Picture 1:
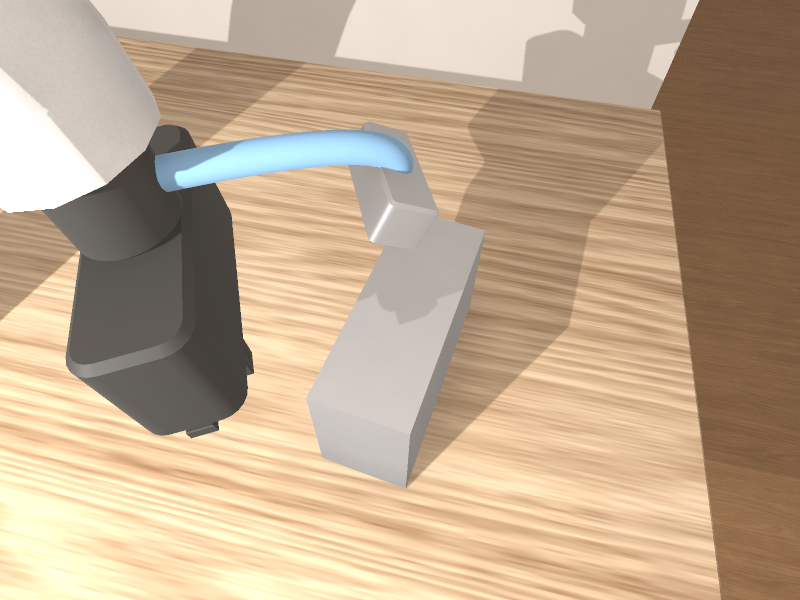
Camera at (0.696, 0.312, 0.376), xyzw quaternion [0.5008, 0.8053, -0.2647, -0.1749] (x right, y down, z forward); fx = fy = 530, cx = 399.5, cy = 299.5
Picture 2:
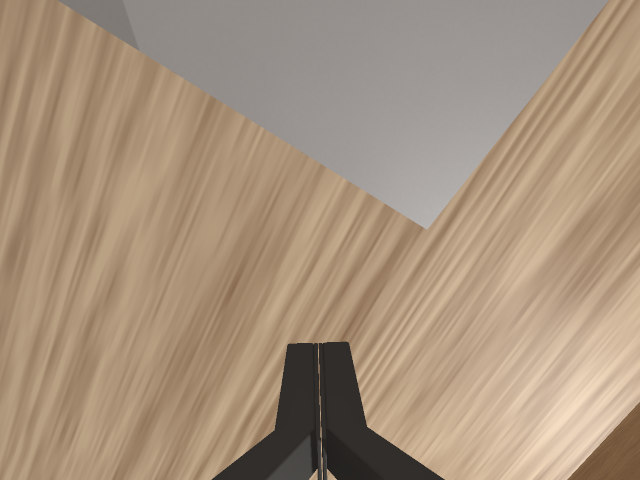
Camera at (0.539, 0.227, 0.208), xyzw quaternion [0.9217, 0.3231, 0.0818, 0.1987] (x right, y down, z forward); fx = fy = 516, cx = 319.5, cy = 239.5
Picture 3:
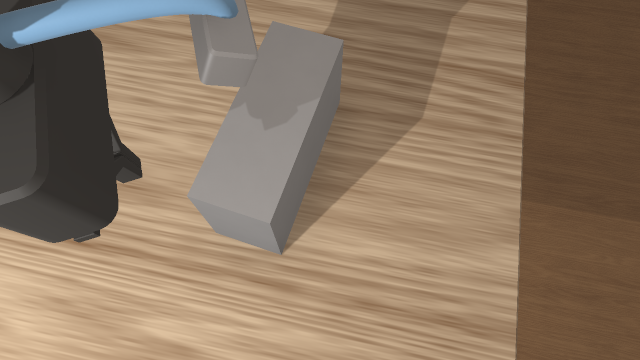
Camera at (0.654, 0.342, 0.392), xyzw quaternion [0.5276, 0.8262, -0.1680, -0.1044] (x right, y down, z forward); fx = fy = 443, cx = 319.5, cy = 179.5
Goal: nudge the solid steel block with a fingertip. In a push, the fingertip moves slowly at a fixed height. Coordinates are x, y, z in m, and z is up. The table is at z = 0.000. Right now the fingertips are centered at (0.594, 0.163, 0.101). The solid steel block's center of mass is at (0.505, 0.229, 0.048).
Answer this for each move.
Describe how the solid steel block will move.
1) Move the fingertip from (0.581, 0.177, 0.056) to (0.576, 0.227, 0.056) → It slides, and turns counterclockwise by about 15° (seen from above).
